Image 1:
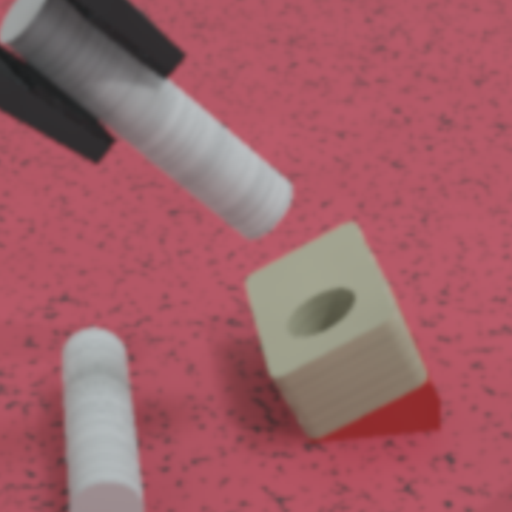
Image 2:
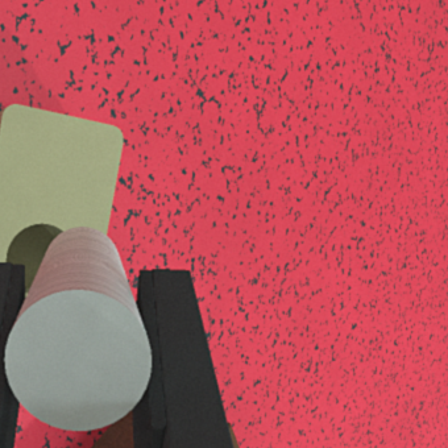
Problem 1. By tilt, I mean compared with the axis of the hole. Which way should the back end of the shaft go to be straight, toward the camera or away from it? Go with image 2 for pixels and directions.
Away from the camera, by 17.4°.

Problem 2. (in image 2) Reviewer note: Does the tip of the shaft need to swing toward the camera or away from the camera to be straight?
The tip needs to swing 17.4° toward the camera.

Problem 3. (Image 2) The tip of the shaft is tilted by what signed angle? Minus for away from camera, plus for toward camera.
-17.4°

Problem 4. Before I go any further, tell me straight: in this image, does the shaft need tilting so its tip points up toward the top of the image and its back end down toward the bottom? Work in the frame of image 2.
No

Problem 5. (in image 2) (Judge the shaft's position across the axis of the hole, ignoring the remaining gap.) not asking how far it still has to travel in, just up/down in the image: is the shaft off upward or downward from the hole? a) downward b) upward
b

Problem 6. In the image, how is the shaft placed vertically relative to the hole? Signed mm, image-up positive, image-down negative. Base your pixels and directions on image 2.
+2.2 mm

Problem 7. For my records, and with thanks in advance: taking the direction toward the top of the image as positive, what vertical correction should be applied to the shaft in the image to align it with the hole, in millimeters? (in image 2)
-2.2 mm
